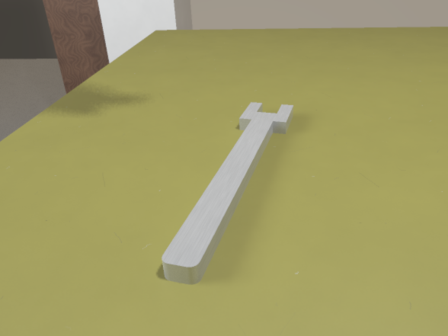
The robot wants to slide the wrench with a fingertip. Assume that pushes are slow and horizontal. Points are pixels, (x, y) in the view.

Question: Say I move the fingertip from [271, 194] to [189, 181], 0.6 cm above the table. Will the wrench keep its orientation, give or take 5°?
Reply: No.
